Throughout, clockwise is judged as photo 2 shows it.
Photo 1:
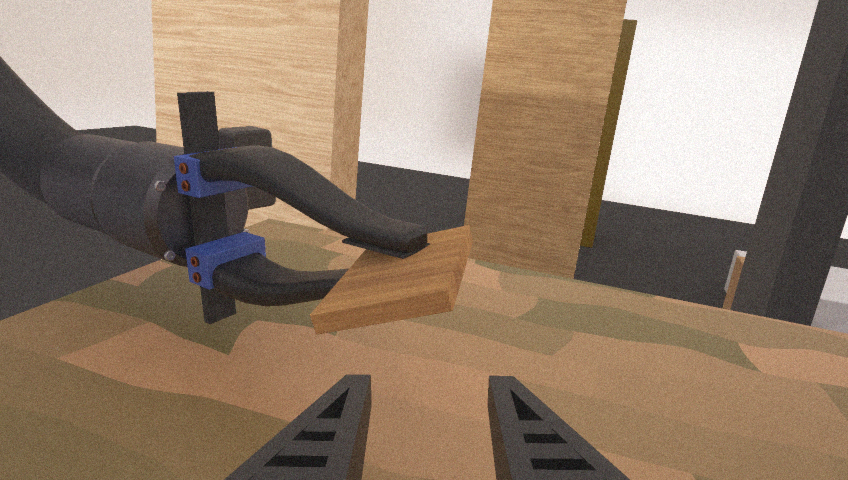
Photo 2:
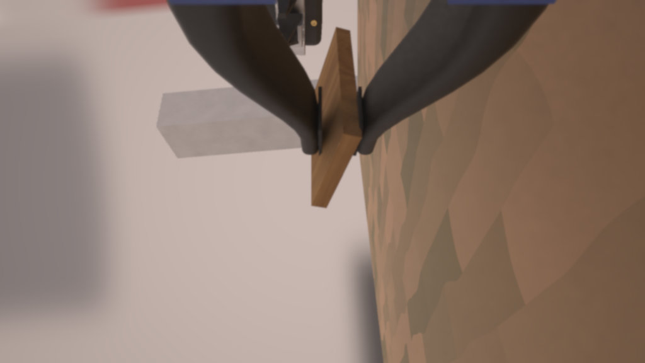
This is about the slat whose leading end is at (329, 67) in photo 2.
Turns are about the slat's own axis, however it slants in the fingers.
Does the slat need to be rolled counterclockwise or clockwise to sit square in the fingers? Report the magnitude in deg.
16° counterclockwise
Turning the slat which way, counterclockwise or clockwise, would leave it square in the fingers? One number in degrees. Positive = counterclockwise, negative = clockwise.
+16
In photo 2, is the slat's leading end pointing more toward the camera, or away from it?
Away
